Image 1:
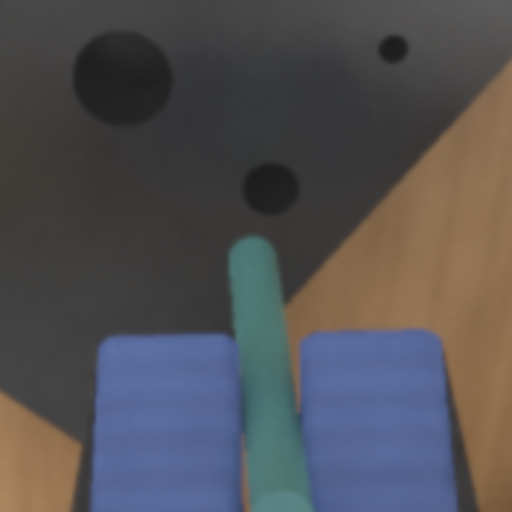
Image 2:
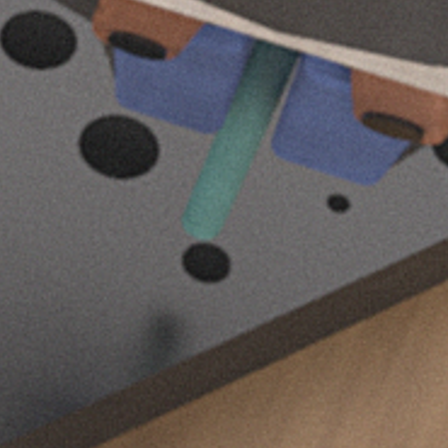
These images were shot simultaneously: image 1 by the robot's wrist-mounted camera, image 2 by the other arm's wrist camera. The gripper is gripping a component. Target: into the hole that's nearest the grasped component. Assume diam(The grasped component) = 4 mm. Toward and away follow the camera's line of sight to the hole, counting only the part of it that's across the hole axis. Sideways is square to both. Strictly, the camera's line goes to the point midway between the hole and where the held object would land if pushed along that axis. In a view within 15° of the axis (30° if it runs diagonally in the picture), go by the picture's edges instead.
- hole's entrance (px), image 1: [270, 189]
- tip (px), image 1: [252, 258]
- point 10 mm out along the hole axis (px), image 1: [272, 236]
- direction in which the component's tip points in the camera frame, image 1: [-0.02, -0.49, 0.87]
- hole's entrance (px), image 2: [206, 262]
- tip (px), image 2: [201, 222]
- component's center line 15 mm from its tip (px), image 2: [242, 128]
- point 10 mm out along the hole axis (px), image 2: [227, 205]
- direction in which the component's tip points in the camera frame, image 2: [-0.06, 0.52, 0.85]
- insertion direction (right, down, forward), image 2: [-0.02, 0.54, 0.84]
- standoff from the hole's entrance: 0.92 cm
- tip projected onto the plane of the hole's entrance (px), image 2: [183, 275]
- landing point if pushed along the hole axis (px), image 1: [252, 214]
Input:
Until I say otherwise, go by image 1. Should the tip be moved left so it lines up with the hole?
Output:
no
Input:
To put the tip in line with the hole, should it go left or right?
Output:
right
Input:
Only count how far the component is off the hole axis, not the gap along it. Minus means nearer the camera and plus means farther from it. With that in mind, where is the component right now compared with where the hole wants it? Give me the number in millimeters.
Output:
+2.4 mm
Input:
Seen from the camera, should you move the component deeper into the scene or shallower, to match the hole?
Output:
Shallower
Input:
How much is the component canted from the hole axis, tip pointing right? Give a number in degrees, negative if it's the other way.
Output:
-3
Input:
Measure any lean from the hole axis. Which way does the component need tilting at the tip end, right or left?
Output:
Right
